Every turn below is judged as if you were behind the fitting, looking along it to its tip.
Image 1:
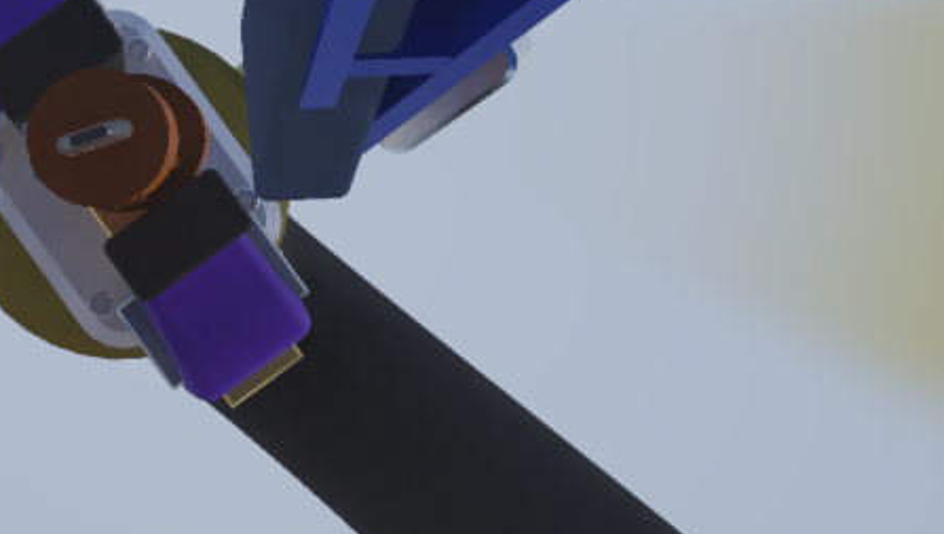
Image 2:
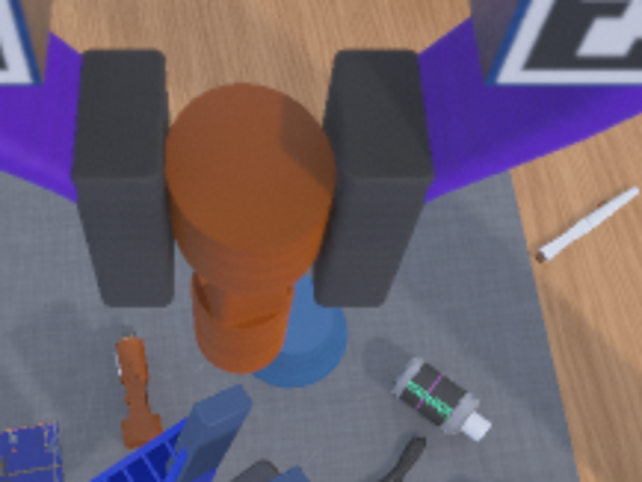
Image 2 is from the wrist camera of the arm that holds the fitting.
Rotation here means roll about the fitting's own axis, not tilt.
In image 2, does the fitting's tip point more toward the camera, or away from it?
Away
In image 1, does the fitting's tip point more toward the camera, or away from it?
Toward
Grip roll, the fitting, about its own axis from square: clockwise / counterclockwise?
Counterclockwise
